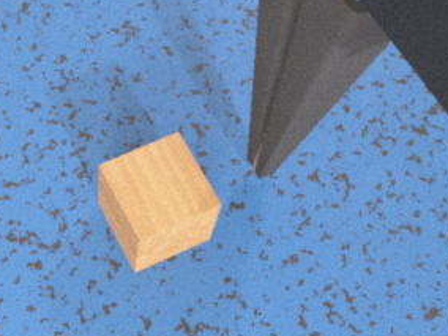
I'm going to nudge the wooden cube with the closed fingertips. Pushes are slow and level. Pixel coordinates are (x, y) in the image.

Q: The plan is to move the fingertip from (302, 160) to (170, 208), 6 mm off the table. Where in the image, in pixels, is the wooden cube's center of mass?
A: (156, 203)

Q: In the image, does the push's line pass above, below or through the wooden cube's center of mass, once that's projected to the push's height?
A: Through it

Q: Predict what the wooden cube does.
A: It slides along with almost no turn.
